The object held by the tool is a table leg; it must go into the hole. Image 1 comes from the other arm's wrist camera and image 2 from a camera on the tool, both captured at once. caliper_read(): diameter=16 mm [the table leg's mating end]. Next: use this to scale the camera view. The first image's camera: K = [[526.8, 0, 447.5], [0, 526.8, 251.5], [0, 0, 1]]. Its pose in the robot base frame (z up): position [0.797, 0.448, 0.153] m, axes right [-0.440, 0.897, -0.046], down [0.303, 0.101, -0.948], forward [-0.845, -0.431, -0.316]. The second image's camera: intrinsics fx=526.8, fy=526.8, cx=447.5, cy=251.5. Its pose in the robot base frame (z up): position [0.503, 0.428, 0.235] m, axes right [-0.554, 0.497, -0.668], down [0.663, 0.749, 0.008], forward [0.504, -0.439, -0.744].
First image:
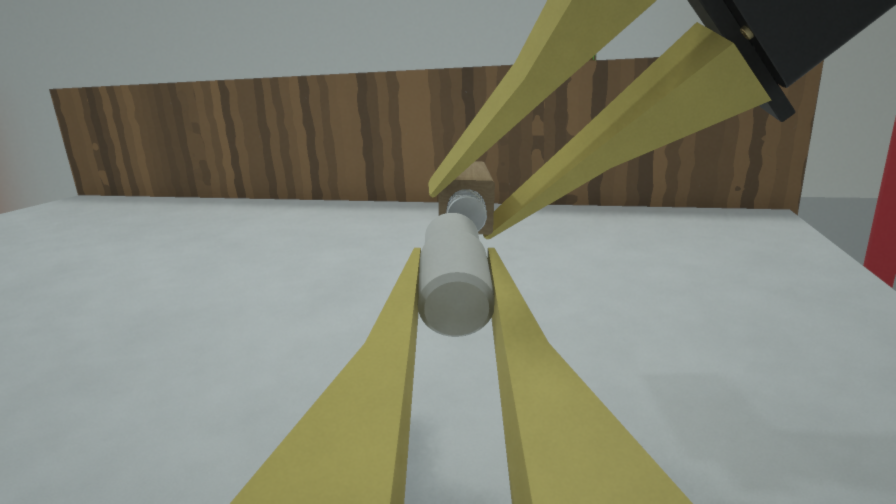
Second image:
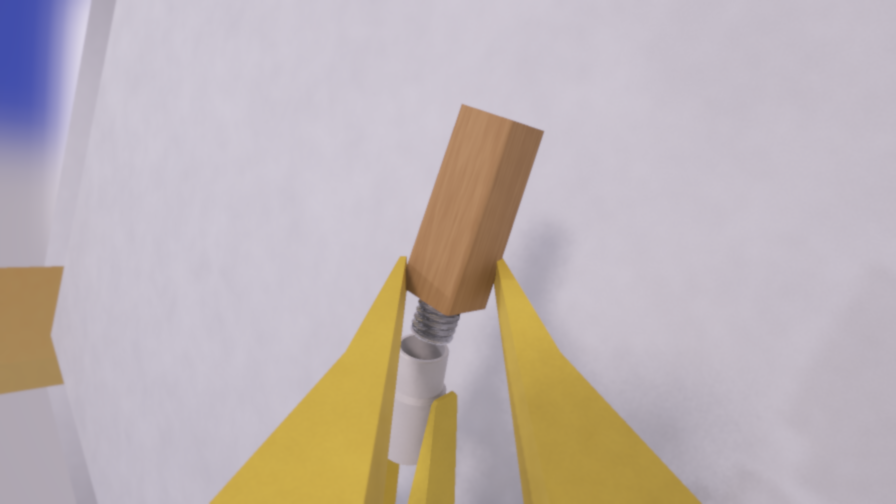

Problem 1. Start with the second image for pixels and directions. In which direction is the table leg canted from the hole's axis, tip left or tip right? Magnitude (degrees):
left, 9°
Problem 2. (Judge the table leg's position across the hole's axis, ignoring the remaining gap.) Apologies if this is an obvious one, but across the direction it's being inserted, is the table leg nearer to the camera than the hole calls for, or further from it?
nearer
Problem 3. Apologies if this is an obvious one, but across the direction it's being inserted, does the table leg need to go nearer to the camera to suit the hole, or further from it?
further
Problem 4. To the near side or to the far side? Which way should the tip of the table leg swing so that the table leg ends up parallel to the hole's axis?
far side
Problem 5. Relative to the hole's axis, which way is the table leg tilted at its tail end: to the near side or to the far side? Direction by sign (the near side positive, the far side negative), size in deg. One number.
-6
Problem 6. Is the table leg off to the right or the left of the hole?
It's off to the right.
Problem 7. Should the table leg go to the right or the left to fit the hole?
It should go to the left.
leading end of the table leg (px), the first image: [466, 216]
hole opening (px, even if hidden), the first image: [451, 236]
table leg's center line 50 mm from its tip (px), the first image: [465, 190]
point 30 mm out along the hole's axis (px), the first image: [449, 205]
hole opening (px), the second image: [422, 346]
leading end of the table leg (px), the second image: [430, 334]
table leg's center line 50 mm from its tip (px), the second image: [476, 199]
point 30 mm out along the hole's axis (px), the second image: [434, 273]
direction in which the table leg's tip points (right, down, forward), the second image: [-0.30, 0.92, 0.26]
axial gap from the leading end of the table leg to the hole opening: 9.9 mm
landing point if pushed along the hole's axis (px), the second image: [426, 358]
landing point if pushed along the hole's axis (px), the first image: [468, 227]
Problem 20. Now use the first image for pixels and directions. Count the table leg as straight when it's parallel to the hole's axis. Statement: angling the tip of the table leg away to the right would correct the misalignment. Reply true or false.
true
